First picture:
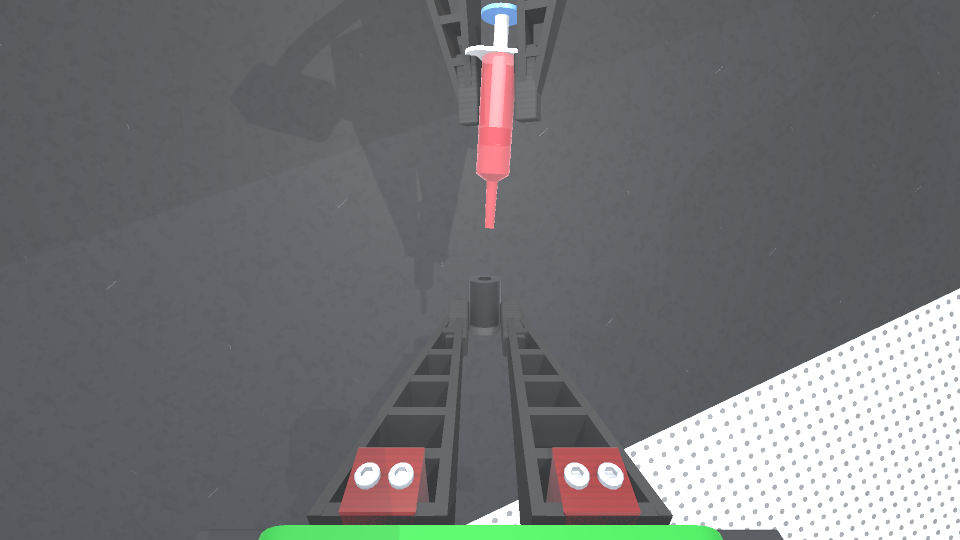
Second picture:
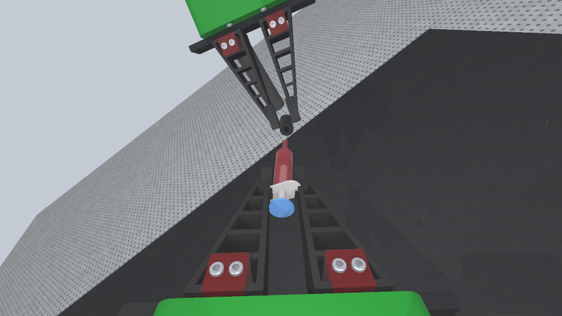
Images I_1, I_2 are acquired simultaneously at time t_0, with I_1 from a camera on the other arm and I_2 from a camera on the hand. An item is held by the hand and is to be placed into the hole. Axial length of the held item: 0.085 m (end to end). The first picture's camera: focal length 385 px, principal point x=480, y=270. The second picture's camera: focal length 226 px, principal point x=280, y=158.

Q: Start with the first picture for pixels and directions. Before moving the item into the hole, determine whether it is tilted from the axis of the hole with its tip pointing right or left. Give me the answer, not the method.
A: Left
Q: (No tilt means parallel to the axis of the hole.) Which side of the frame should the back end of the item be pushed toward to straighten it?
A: Left
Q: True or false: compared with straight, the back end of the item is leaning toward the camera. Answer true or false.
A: false
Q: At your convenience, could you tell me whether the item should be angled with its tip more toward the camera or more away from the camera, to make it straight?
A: Away
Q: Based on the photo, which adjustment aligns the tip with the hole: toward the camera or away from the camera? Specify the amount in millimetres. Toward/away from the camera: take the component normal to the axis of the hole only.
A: Toward, 0.4 mm
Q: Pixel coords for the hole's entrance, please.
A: x=484, y=278
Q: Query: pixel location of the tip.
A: x=489, y=227
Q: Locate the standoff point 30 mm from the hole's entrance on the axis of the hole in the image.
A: x=484, y=212
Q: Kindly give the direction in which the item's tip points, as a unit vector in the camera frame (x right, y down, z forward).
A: [-0.06, 0.98, 0.20]
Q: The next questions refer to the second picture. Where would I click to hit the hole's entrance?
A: x=286, y=129
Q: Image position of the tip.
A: x=285, y=140
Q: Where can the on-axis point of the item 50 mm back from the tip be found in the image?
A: x=283, y=174
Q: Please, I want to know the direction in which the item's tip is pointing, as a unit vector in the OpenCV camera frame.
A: [0.04, -0.58, 0.81]
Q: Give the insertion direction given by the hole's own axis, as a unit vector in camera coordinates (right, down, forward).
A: [0.01, -0.53, 0.85]
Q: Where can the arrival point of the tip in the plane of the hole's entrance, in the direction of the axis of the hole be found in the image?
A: x=284, y=130
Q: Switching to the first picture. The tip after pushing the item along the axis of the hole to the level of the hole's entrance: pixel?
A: x=489, y=278
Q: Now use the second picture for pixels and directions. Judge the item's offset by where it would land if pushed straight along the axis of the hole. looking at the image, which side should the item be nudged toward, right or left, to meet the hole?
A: right
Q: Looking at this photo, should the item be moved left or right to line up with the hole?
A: It should be moved right.
